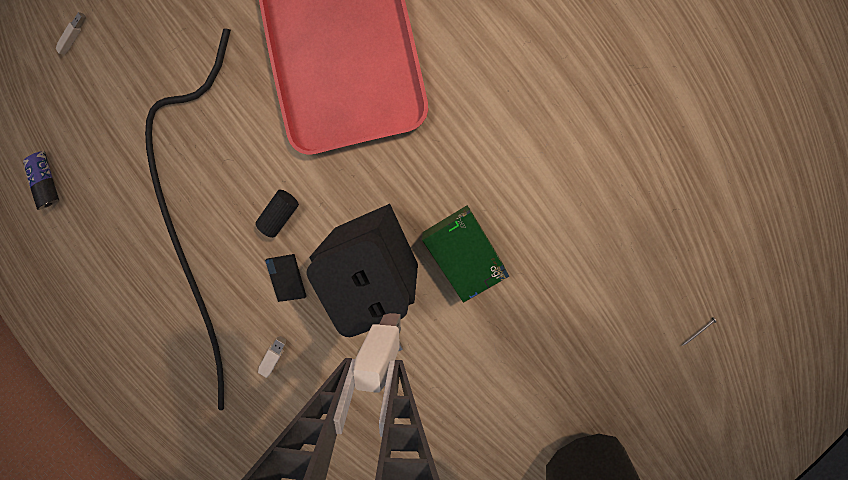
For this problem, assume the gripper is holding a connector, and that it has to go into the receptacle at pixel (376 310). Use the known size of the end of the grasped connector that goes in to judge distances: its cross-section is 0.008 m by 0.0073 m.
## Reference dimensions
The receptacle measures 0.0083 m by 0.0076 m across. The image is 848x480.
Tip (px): (392, 321)
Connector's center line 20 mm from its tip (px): (381, 347)
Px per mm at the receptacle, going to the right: 1.9
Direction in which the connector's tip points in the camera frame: [0.15, -0.34, 0.93]
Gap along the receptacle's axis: 37 mm
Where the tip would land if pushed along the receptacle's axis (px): (398, 287)
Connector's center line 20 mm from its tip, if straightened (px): (387, 345)
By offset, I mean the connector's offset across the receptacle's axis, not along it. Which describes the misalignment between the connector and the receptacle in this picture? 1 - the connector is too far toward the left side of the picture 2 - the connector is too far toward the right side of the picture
2
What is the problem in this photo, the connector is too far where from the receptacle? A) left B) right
B
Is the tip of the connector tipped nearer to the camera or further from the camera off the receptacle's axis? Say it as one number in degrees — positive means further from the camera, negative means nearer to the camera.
-5.0
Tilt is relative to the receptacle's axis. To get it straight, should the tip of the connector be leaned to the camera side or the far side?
Lean it 5.0° to the far side.
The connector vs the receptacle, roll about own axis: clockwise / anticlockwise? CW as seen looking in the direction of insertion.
Clockwise
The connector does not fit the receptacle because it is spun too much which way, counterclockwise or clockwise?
clockwise
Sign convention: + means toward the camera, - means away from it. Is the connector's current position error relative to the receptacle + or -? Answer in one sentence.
The error is +.
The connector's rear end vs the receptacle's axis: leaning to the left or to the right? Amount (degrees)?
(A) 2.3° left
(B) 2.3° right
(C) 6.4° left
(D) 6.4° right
C
